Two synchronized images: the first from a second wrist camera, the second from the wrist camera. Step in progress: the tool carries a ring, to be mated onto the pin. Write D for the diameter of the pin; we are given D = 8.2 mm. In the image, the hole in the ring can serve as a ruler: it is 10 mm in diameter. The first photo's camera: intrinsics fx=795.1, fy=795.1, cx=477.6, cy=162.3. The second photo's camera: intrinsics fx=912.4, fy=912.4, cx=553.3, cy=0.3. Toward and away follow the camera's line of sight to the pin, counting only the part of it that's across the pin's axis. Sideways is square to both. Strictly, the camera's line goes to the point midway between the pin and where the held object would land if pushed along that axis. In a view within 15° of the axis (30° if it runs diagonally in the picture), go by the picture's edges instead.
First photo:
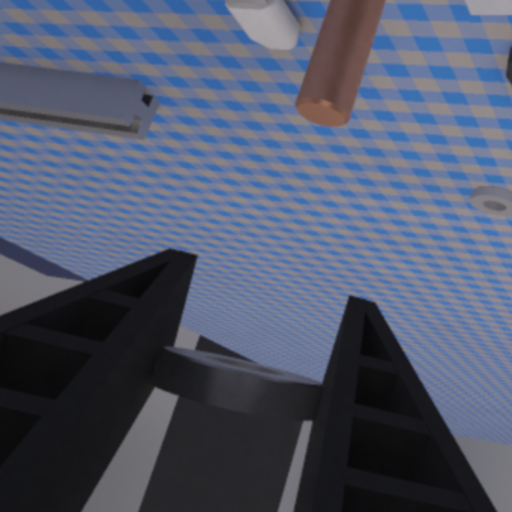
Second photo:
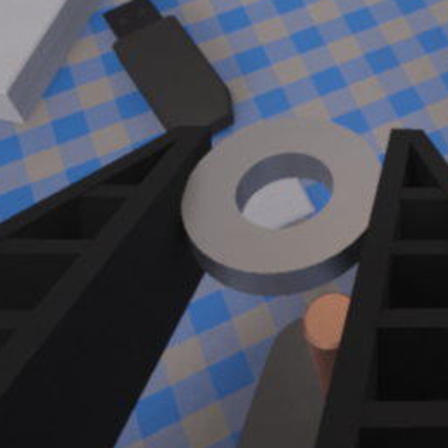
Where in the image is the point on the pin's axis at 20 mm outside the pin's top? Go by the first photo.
(280, 242)
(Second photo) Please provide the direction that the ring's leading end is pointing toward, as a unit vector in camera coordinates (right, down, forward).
[-0.08, 0.77, 0.64]
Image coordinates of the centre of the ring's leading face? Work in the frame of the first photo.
(245, 365)
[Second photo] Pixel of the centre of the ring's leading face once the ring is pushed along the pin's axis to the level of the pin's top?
(324, 337)
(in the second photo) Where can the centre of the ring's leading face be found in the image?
(289, 214)
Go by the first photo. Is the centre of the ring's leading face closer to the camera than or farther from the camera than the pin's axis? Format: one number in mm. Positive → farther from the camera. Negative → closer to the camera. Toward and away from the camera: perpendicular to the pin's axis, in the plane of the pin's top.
-2.7
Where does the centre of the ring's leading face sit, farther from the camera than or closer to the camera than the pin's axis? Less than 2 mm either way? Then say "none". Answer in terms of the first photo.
closer
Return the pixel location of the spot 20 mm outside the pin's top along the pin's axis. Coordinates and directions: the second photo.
(316, 257)
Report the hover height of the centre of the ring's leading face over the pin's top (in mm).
37.1 mm
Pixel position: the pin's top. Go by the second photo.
(331, 318)
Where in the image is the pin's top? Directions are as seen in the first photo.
(321, 115)
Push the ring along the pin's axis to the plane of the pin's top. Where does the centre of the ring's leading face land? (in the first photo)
(327, 109)
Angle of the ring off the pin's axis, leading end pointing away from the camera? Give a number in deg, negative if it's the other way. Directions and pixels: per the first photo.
-10
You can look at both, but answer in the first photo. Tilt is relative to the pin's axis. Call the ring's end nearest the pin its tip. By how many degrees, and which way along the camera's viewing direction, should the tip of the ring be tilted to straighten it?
10° away from the camera
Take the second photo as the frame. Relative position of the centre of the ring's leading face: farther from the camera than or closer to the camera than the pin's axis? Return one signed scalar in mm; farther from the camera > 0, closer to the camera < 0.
-2.3
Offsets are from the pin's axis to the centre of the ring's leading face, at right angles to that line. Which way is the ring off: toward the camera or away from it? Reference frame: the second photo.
Toward the camera, 2.3 mm.
